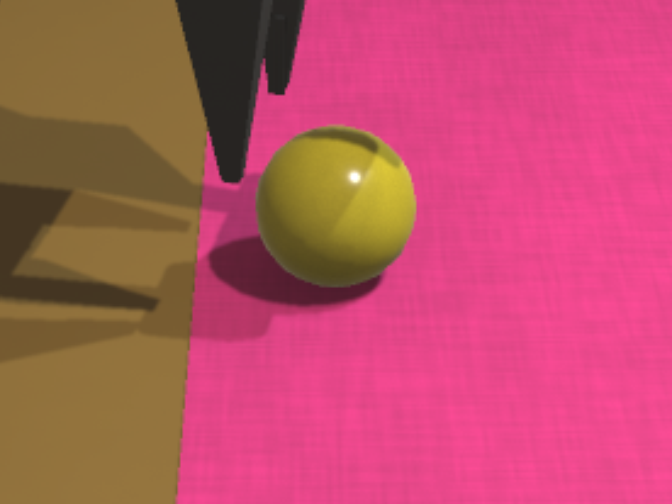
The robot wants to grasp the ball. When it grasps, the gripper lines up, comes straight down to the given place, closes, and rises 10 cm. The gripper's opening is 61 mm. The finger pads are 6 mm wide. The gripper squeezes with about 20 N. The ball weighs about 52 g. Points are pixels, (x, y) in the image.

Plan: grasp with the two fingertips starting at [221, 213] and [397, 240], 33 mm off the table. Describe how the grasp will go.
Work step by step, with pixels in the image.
Way in: clear.
The fingers overlap it by 7 mm from their tips.
They meet a corner or a slope.
That's too steep for friction to hold.
Answer: It slips out as the fingers close.
